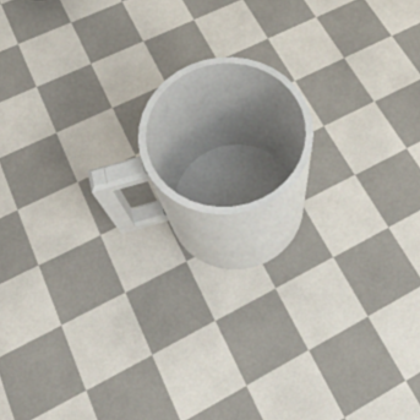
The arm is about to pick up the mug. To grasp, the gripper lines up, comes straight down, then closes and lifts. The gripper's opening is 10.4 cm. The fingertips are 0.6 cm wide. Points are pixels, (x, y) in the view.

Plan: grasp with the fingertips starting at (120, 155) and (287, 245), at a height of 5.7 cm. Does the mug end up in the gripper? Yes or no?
Yes
